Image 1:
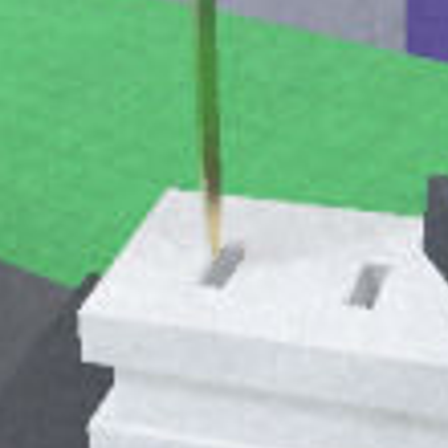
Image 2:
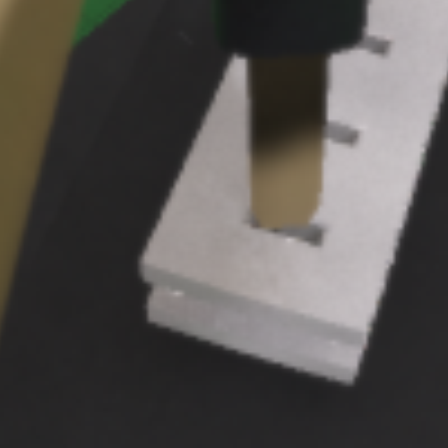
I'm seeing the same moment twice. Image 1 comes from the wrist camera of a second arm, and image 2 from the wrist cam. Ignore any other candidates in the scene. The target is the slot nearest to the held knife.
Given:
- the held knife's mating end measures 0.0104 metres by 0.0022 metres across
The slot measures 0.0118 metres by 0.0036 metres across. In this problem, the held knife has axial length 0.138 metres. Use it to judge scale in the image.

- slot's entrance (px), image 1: (223, 262)
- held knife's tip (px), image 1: (212, 244)
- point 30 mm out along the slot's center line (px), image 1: (213, 59)
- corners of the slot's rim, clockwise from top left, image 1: (223, 240), (248, 243), (222, 286), (196, 282)
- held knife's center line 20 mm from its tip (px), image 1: (207, 108)
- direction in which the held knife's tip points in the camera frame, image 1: [0.06, 0.93, 0.37]
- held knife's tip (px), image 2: (284, 224)
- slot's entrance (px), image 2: (286, 224)
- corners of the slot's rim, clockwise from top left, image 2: (254, 204), (326, 225), (319, 244), (247, 222)
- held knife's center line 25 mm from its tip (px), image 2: (286, 145)
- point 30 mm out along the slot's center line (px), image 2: (295, 130)
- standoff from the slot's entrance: 2.7 mm
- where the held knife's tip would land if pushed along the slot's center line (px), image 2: (284, 231)
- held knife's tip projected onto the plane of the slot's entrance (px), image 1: (213, 261)
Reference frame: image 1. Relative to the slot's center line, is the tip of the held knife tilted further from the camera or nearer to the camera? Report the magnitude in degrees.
2 degrees nearer
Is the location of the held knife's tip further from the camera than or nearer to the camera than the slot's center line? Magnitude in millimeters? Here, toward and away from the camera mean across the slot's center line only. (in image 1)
0.4 mm further
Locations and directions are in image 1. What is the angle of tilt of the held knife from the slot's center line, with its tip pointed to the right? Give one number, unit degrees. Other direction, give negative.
-1
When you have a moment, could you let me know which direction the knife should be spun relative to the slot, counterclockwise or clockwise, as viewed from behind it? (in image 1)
Clockwise
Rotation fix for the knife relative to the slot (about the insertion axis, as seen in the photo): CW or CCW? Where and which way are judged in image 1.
CW
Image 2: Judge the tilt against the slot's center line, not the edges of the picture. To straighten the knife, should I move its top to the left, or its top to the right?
Top to the right
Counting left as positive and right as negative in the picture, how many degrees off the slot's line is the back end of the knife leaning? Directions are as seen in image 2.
2°
